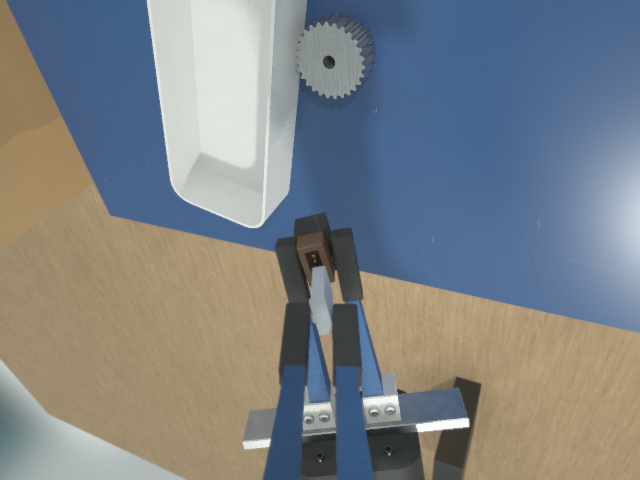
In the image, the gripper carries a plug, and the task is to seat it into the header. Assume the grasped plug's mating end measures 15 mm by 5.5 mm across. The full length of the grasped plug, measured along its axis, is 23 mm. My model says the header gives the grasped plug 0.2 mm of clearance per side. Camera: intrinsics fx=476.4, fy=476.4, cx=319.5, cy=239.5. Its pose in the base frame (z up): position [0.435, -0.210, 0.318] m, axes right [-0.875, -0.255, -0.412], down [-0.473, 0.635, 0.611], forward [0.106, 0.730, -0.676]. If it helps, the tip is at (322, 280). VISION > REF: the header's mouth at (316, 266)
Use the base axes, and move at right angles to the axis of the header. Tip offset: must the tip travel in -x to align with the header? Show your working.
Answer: Move right ≈ -3.0 mm, along [-0.89, -0.24, -0.40]
Move away from the camera ≈ -3.4 mm, along [-0.33, 0.93, 0.17]
x: -3.0 × -0.89 + -3.4 × -0.33 = 3.8 mm
Final answer: No
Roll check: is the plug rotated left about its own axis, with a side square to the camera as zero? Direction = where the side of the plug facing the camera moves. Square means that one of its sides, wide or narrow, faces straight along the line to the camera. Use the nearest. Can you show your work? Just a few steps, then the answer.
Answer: Across its tip, its midline runs from (316, 282) to (329, 279)
Square to the camera, that would run from (316, 280) to (329, 280)
So it's rolled about 14° left
Final answer: Yes
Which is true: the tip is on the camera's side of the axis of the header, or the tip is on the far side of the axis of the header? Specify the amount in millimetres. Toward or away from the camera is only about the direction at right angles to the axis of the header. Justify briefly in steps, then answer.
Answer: Tip at (322, 280), header at (316, 266)
Gap along the axis ≈ 5.5 mm
Pushed straight in, it lands at (322, 273)
Its miss has a component of 6.5 px away from the camera
Scale that way ≈ 1.92 px/mm
Offset = 6.5 / 1.92 = 3.4 mm
Final answer: Far side, 3.4 mm
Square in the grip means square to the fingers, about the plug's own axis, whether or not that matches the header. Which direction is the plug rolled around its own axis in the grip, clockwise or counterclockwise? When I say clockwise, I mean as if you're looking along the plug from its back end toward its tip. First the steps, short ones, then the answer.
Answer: Across its tip, its midline runs from (316, 282) to (329, 279)
Square in the fingers, that would run from (316, 280) to (329, 280)
So it's rolled about 14° counterclockwise
Final answer: Counterclockwise
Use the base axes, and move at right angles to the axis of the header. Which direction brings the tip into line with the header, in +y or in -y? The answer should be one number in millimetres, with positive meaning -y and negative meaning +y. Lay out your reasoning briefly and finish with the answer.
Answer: Move right ≈ -3.0 mm, along [-0.89, -0.24, -0.40]
Move away from the camera ≈ -3.4 mm, along [-0.33, 0.93, 0.17]
y: -3.0 × -0.24 + -3.4 × 0.93 = -2.4 mm
Final answer: +2.4
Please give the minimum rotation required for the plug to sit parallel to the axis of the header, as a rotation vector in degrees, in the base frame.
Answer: [0, 0, 0]
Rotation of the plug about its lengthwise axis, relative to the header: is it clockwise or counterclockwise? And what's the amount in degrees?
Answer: Clockwise, 2°
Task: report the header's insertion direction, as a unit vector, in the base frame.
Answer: [0.33, 0.28, -0.90]
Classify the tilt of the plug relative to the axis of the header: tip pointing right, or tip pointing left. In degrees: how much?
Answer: 0°
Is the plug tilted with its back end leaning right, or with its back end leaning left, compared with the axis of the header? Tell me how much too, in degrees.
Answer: 0°
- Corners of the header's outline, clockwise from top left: (304, 253), (317, 250), (327, 279), (314, 281)
